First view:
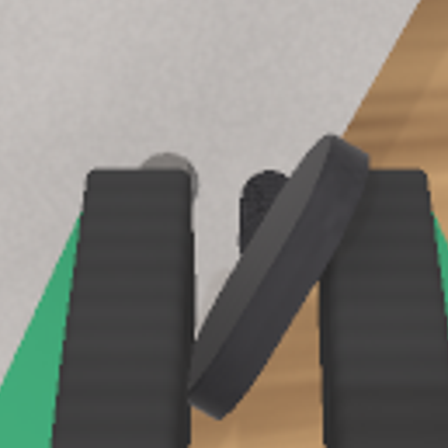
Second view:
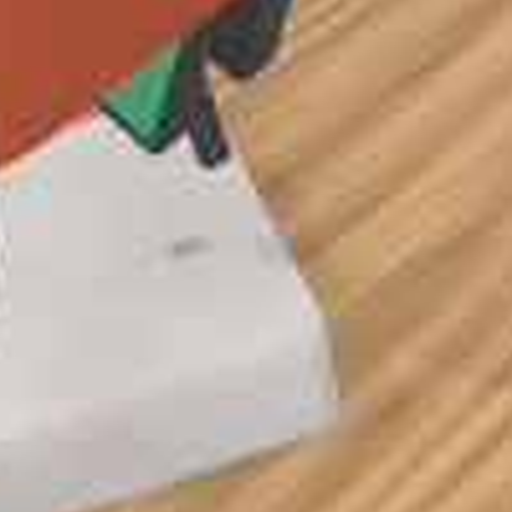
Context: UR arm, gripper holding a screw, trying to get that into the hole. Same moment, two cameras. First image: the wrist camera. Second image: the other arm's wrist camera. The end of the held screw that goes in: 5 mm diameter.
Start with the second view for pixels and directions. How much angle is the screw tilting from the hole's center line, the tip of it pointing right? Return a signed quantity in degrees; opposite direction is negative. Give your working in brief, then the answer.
Tip at [215, 158]
10 mm back along its center line: [195, 100]
If it were straight, that would be at [201, 93]
The difference has a component of 6.9 px left
At about 7.34 px/mm, that's 6.9 / 7.34 = 0.9 mm
Its rear end leans asin(0.9 / 10) = 5° that way, so its tip points right
So: 5
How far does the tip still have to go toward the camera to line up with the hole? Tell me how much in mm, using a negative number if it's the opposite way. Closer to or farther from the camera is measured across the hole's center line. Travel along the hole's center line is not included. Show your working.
Tip at [215, 158], hole at [188, 245]
Gap along the axis ≈ 9.5 mm
Pushed straight in, it lands at [227, 217]
Its miss has a component of 17.7 px away from the camera
Scale that way ≈ 3.43 px/mm
Offset = 17.7 / 3.43 = 5.2 mm
So: 5.2
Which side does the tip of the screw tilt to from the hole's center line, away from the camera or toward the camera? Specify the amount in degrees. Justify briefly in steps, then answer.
Tip at [215, 158]
10 mm back along its center line: [195, 100]
If it were straight, that would be at [201, 93]
The difference has a component of 4.0 px toward the camera
At about 3.02 px/mm, that's 4.0 / 3.02 = 1.3 mm
Its rear end leans asin(1.3 / 10) = 7° that way, so its tip points away from the camera
So: 7 deg away
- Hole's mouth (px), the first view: [166, 186]
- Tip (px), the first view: [269, 197]
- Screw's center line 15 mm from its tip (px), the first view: [271, 247]
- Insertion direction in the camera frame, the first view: [-0.15, -0.03, 0.99]
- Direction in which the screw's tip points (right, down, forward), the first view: [0.00, -0.08, 1.00]
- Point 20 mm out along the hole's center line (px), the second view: [160, 116]
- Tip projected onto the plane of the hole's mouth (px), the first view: [252, 178]
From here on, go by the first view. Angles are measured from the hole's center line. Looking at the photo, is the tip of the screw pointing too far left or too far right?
It's pointing too far right.
